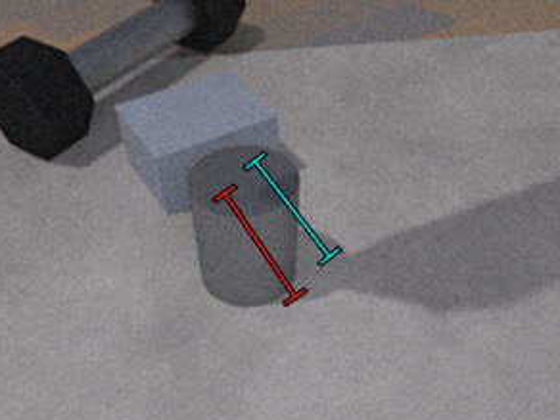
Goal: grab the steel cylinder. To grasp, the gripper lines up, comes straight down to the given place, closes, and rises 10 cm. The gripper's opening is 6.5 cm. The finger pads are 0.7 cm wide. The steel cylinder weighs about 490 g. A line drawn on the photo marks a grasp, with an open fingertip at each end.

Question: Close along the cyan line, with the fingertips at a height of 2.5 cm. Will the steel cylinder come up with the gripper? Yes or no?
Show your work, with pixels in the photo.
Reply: Open fingertips: [255, 161] and [329, 256]
Way in: clear.
The fingers overlap it by 2.4 cm from their tips.
They meet a corner or a slope.
That's too steep for friction to hold.
Answer: No
